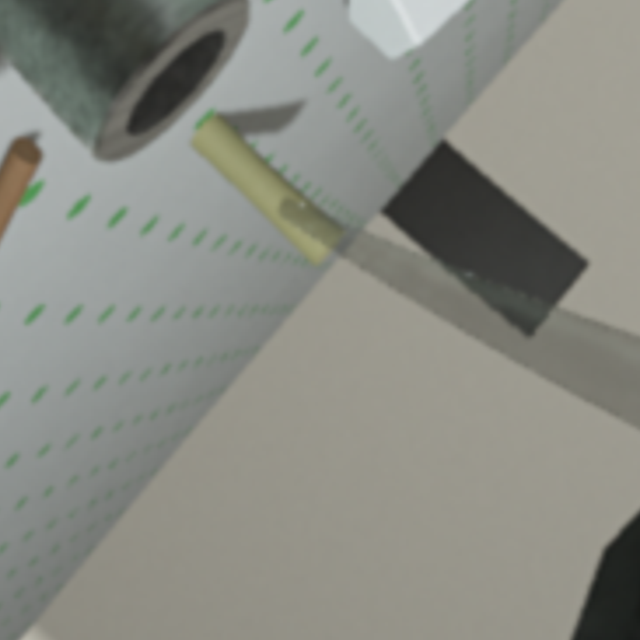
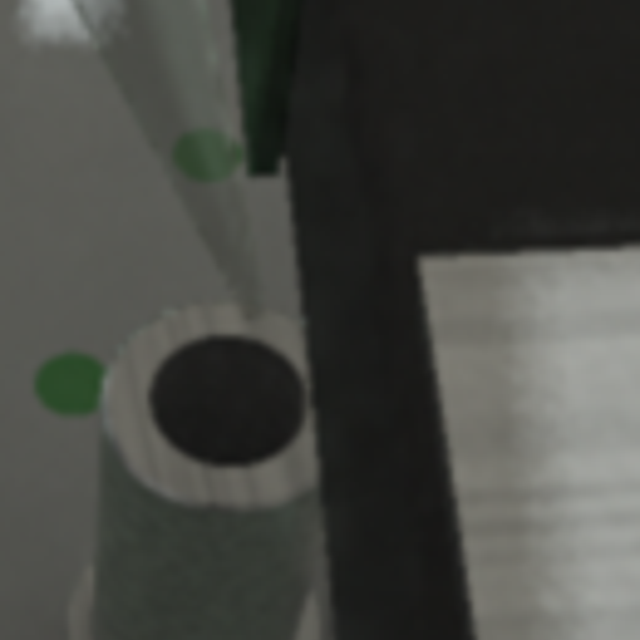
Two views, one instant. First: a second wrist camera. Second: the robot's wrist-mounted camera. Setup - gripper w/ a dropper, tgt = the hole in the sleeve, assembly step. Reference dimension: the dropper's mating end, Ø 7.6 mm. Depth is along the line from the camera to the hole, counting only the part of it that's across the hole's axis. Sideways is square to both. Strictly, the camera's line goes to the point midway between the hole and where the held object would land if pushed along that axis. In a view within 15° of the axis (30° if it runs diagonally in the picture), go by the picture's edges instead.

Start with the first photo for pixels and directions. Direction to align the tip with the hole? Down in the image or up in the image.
up

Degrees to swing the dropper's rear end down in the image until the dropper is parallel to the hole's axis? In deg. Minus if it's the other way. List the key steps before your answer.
Tip at (282, 205)
20 mm back along its center line: (524, 329)
If it were straight, that would be at (490, 386)
The difference has a component of 65.1 px up in the image
At about 13.25 px/mm, that's 65.1 / 13.25 = 4.9 mm
Its rear end leans asin(4.9 / 20) = 14° that way, so its tip points down in the image
=> 14
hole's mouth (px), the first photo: (176, 83)
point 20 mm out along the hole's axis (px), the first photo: (370, 267)
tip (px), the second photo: (255, 310)
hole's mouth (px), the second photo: (228, 399)
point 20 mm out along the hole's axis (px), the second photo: (252, 225)
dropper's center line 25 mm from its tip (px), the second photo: (162, 56)
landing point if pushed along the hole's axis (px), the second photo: (239, 410)
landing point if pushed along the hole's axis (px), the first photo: (166, 92)

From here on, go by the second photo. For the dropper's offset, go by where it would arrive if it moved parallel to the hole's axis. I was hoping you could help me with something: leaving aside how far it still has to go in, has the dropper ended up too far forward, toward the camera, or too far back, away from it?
forward

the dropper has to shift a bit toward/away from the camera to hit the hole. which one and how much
away, 0.8 mm
